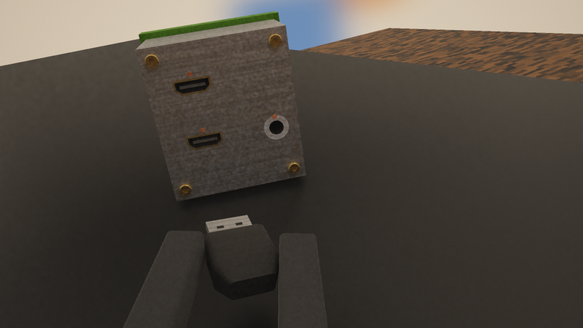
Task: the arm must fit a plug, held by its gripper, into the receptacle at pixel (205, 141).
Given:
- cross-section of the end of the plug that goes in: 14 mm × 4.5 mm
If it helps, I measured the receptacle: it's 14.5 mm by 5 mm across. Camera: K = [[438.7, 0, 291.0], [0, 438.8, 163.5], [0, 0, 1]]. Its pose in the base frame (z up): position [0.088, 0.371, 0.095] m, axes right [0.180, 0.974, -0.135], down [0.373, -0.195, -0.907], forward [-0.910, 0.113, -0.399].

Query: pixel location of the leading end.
(226, 223)

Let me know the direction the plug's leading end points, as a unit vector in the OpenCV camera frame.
[-0.36, -0.46, 0.81]

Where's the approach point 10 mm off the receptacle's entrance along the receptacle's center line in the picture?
(205, 148)

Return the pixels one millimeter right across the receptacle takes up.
2.2

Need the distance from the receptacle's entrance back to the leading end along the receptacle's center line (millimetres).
64.2 mm

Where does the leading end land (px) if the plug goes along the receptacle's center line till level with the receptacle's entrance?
(220, 155)

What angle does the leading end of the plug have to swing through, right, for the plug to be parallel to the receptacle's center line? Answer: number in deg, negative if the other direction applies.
11

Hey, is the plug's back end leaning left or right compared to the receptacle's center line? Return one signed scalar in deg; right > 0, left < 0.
11

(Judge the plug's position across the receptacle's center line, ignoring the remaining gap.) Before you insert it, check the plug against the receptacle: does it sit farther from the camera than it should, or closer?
Farther

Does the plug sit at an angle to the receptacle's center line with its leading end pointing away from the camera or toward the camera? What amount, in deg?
Toward, 7 deg

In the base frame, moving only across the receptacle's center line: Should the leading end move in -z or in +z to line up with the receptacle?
+z

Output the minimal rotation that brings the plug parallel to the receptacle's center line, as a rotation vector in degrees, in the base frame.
[0, -8, -10]

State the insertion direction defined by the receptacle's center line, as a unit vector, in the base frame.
[-1.00, 0.00, 0.00]

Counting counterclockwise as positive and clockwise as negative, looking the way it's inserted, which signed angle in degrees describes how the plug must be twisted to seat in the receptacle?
10°

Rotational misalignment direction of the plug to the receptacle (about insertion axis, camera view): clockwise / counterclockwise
clockwise
